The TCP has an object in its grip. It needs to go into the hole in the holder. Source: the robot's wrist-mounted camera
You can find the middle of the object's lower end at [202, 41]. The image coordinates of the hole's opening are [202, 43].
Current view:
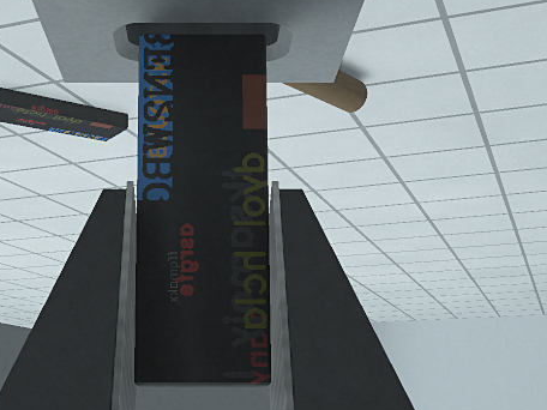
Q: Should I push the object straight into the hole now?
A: Yes. It's lined up and straight, so push it straight in.

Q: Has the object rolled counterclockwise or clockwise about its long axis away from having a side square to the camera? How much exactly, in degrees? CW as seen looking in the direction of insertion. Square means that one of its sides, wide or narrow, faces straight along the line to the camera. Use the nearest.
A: 0 degrees
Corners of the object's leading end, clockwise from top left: [138, 32], [266, 32], [263, 50], [141, 50]
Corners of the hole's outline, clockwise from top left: [123, 27], [282, 28], [276, 57], [129, 57]
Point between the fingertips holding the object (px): [202, 230]
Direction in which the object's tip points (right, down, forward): [0.00, -0.98, 0.20]

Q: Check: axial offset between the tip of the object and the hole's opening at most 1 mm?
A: Yes
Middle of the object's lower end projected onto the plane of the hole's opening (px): [202, 40]
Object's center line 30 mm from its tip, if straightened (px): [202, 296]
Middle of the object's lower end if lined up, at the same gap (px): [202, 44]
